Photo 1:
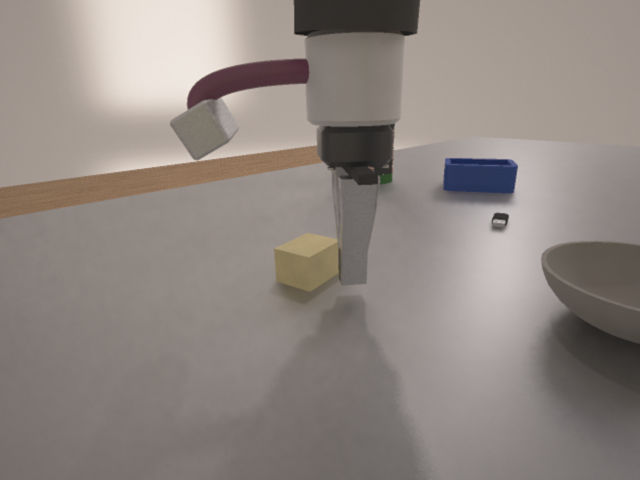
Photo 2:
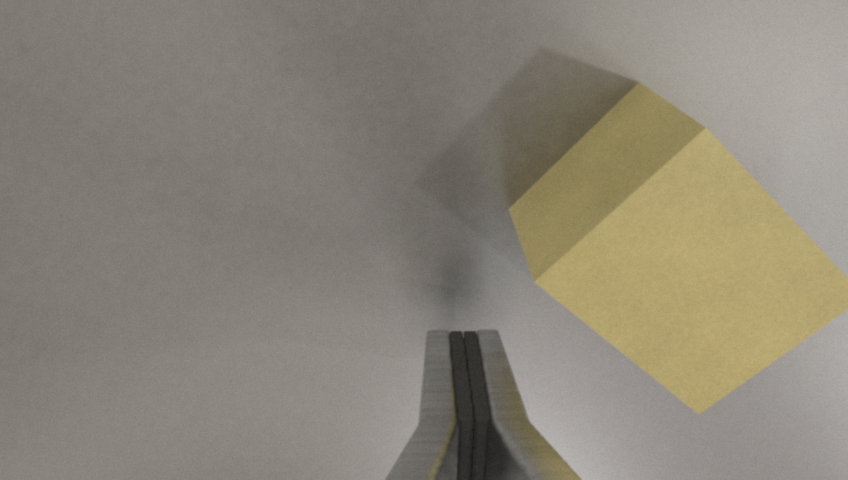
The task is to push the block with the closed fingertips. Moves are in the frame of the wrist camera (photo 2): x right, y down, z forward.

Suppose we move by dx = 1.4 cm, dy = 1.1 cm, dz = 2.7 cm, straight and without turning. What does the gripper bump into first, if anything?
The table

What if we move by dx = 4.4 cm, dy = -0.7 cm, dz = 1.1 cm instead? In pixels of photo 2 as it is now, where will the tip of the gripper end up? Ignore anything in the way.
(657, 326)

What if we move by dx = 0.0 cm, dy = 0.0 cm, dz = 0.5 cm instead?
(460, 361)
